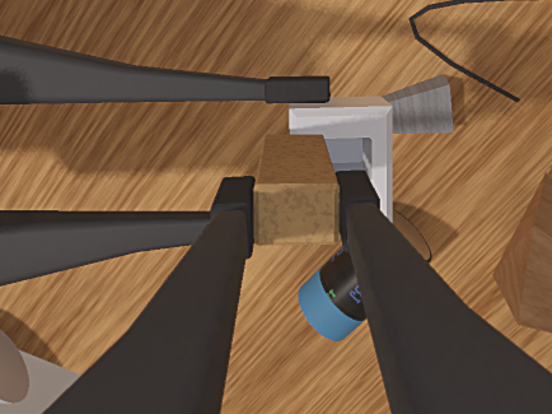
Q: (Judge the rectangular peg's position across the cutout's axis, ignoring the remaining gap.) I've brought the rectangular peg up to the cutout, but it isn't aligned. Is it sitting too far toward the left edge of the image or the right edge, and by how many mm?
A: The left edge, 11.2 mm

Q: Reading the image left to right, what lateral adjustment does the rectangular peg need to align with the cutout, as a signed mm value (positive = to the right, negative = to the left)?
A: +11.2 mm

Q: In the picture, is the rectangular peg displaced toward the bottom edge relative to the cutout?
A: No

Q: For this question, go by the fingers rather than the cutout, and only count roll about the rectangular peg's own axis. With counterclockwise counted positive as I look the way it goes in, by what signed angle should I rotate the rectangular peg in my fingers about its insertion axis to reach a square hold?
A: 3°

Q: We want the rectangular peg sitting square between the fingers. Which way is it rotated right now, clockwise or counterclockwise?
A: Right now it's rotated clockwise, by 3°.
